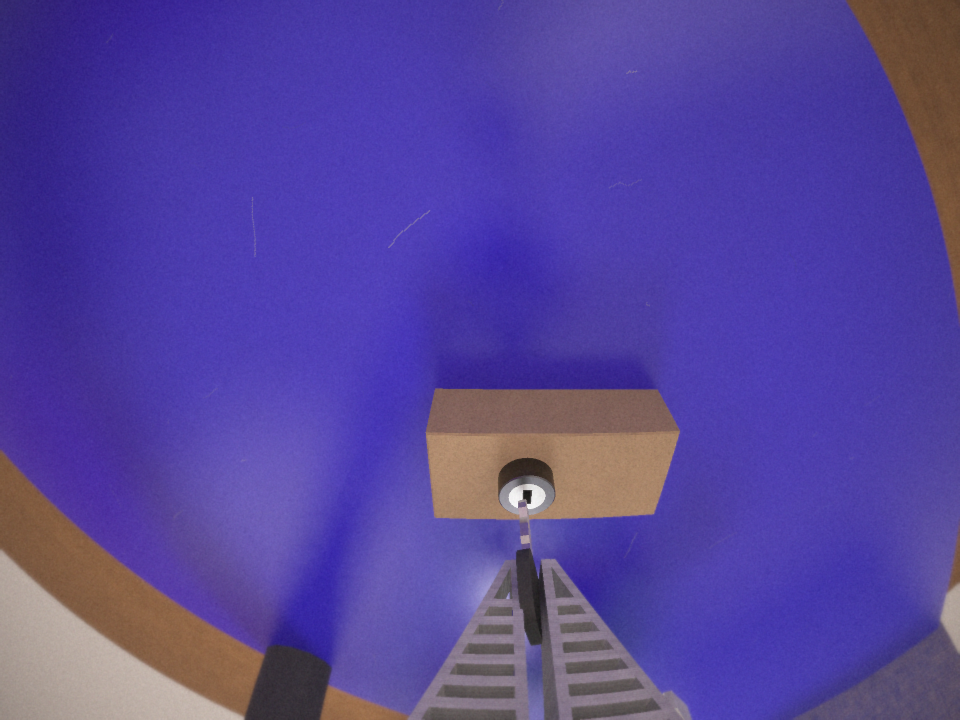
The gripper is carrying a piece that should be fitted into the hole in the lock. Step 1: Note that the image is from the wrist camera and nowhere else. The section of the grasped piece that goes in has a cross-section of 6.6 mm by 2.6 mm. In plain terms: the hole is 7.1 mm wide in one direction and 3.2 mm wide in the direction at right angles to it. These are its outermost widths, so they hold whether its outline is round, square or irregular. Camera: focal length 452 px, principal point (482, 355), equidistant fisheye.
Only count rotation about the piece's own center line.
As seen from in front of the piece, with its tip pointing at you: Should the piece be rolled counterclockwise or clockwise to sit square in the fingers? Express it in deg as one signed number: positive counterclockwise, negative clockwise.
13
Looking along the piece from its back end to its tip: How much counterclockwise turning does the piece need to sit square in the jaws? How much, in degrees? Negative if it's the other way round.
-13
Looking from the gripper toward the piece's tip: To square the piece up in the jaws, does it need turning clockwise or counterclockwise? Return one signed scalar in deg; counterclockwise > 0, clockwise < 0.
-13
